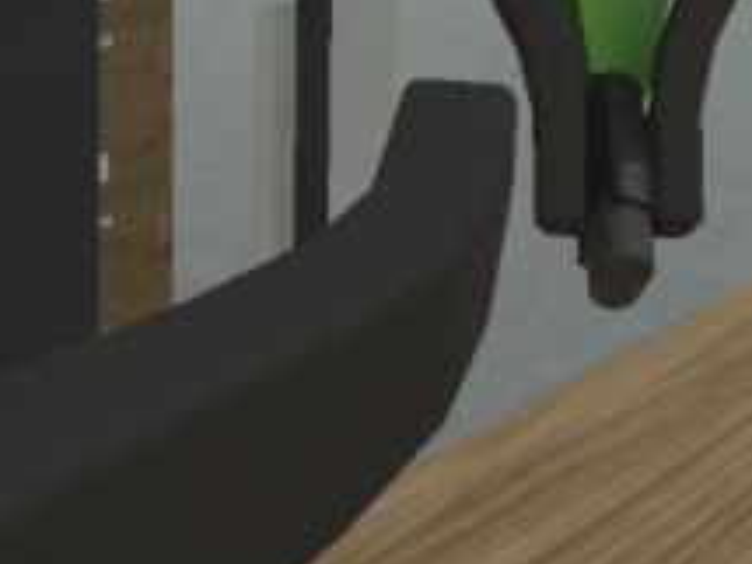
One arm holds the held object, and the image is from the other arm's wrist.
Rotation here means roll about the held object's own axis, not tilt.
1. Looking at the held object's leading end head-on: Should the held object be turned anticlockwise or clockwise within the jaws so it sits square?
Anticlockwise

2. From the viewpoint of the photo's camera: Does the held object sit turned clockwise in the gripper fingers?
Yes

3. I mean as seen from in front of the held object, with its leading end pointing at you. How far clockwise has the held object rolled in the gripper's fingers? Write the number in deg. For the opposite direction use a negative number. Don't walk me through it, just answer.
21

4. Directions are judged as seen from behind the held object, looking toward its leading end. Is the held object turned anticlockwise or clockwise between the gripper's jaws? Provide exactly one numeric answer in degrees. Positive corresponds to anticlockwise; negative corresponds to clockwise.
21
